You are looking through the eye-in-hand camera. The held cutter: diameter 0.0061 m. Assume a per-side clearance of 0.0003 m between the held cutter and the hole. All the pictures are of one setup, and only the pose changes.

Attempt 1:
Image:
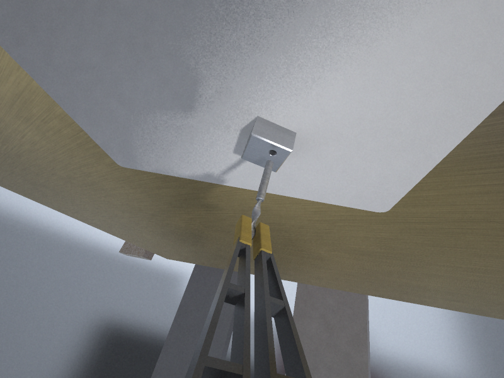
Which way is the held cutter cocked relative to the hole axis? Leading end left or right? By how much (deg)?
0°
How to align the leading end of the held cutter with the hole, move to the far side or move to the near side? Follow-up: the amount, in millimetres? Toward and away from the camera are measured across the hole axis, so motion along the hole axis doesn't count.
0.2 mm to the near side
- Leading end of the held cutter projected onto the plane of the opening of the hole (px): (272, 153)
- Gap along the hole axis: 9.8 mm

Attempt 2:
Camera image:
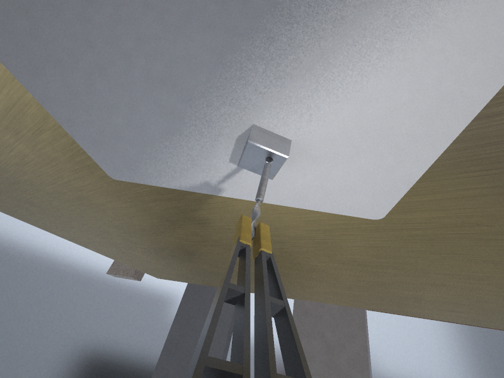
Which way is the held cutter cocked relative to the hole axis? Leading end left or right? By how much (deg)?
0°
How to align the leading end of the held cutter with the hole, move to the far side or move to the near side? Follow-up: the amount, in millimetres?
0.1 mm to the far side
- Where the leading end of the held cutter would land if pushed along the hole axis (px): (269, 159)
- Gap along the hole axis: 5.5 mm

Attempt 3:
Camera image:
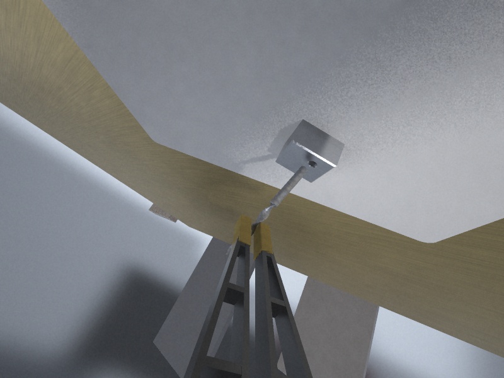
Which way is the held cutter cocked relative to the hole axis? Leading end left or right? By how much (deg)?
15° right
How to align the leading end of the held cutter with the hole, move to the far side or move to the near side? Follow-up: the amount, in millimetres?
1.6 mm to the near side
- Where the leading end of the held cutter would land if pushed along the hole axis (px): (306, 163)
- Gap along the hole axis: 4.9 mm

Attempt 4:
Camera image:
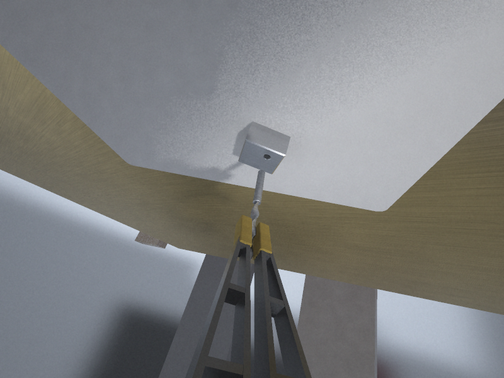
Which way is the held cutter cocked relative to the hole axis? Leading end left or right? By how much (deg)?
5° left
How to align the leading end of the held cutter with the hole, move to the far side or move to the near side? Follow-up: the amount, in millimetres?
5.9 mm to the near side
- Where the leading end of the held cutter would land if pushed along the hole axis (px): (265, 160)
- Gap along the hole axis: 12.5 mm
